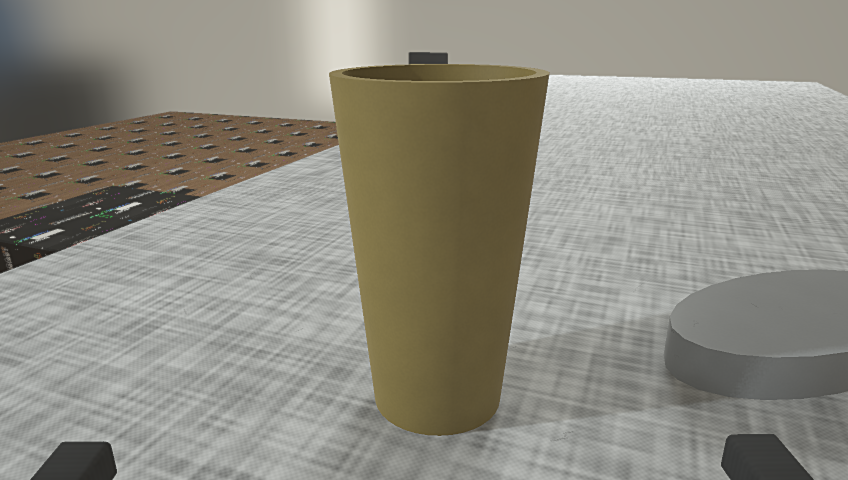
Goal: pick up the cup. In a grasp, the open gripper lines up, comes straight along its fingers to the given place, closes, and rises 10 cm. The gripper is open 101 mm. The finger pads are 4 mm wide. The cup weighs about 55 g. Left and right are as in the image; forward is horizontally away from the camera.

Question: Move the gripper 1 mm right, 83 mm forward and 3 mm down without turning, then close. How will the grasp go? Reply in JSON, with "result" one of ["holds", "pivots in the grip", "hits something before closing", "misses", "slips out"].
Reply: {"result": "holds"}

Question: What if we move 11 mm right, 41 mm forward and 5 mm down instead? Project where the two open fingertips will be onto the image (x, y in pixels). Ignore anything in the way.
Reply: [252, 352] and [683, 348]

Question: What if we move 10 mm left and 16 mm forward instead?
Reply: [103, 398] and [629, 392]

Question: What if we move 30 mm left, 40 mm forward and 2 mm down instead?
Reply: [72, 342] and [509, 338]
